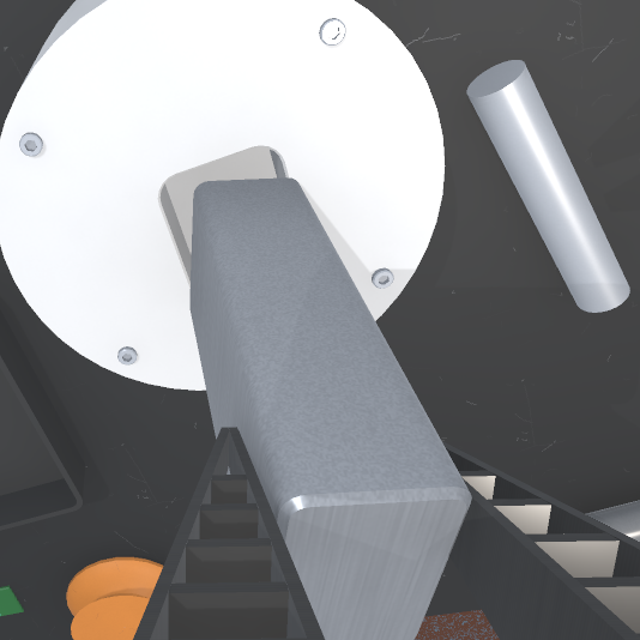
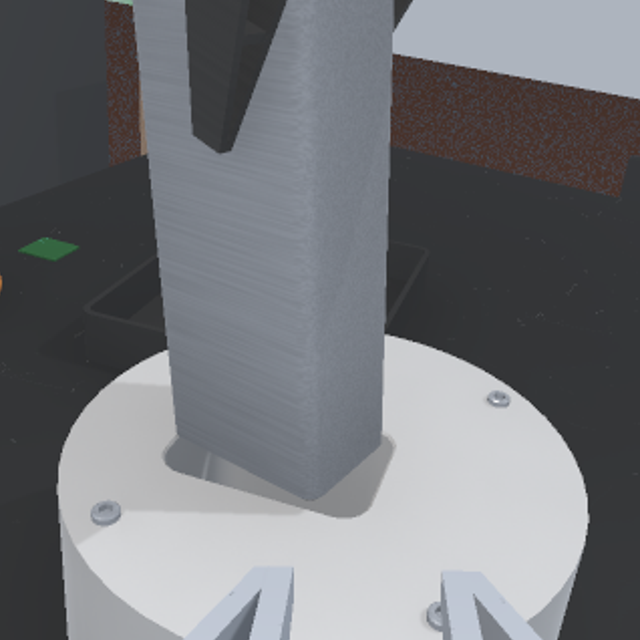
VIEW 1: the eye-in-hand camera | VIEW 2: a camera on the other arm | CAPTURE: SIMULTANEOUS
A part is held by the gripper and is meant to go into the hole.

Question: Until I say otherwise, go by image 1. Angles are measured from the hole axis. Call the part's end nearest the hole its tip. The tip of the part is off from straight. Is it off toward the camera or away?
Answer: toward
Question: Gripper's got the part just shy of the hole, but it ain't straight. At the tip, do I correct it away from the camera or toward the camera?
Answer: Away
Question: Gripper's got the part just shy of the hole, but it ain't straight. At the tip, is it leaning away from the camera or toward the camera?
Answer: Toward
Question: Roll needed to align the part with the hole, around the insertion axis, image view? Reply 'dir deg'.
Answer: ccw 19
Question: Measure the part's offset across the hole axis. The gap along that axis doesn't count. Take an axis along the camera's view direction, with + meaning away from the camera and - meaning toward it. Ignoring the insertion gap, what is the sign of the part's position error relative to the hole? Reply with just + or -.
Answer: +
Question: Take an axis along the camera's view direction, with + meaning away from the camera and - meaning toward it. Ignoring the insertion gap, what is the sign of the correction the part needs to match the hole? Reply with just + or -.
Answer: -
